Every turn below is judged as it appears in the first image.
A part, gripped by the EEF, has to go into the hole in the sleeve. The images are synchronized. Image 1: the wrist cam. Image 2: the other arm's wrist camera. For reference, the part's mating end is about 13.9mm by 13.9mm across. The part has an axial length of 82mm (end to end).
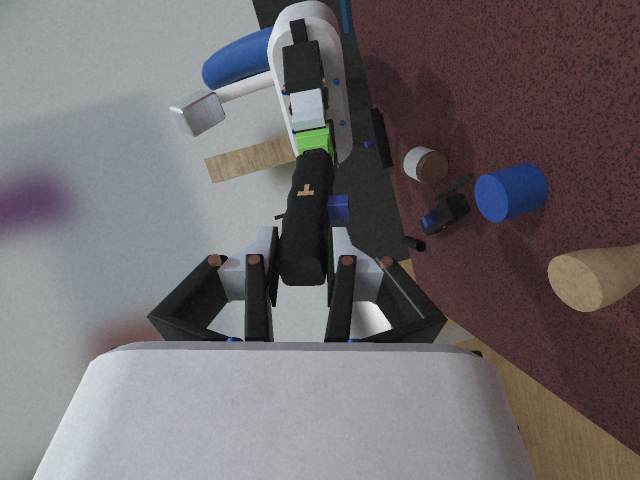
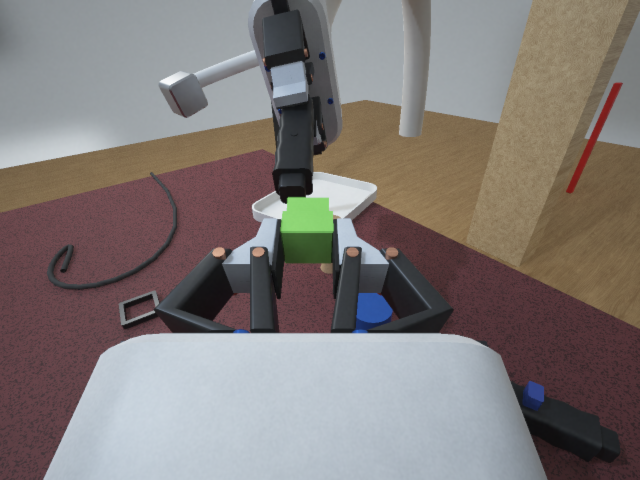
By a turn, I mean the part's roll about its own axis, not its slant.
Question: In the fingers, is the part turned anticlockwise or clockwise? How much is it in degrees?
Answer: Anticlockwise, 10.0 degrees
